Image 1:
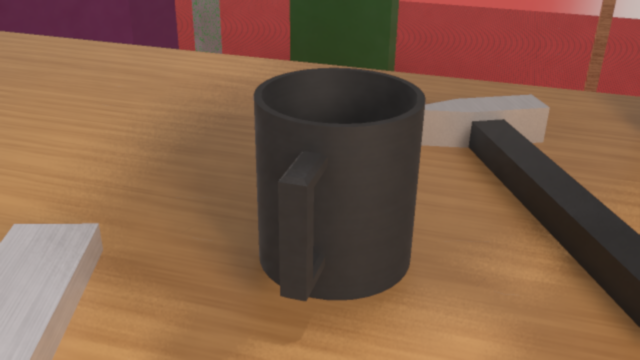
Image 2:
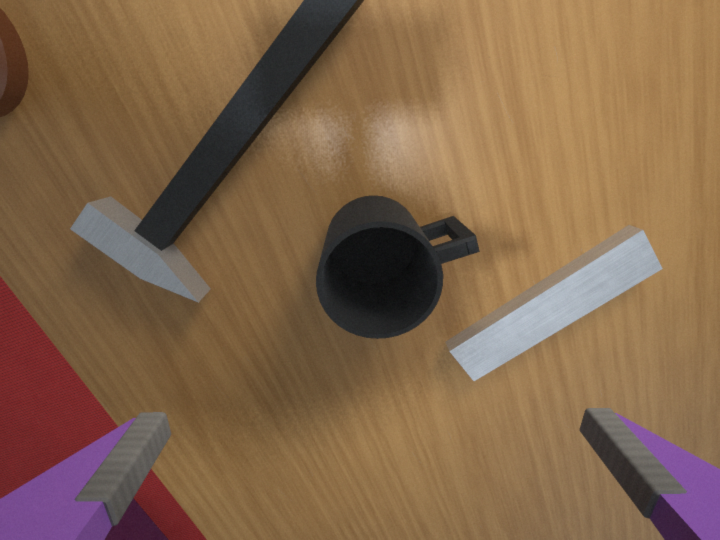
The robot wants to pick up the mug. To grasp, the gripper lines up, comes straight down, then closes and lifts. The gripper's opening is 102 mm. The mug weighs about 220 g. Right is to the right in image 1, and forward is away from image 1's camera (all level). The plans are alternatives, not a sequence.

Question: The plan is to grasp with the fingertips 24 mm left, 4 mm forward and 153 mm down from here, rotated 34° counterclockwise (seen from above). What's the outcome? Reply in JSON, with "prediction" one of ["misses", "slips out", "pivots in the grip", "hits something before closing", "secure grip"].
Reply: {"prediction": "secure grip"}

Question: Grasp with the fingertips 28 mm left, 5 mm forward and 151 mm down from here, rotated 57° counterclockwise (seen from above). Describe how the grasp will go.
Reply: It's held firmly, and lifts cleanly.

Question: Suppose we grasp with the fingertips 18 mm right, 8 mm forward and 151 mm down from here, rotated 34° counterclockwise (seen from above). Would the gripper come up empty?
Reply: Yes

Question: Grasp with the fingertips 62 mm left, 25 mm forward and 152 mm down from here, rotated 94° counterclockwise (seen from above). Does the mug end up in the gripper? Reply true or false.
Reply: true
